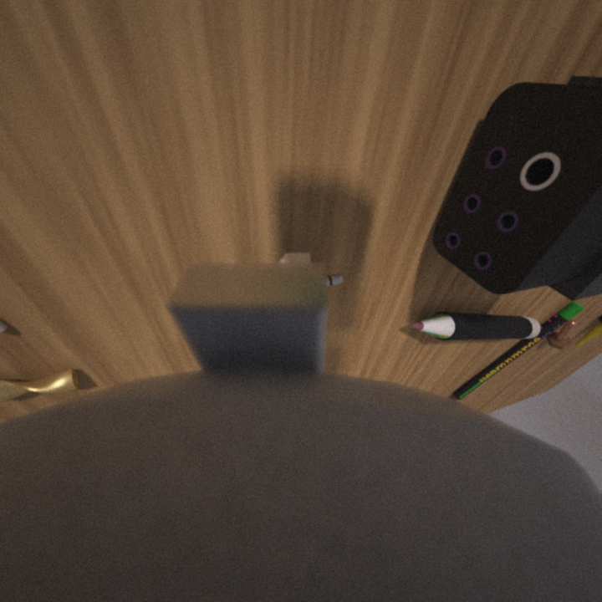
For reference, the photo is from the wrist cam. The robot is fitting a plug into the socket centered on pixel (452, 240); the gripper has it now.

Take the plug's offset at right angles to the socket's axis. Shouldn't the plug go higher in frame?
Yes
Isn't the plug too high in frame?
No
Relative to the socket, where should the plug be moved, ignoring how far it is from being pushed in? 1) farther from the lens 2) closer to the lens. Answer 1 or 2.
2
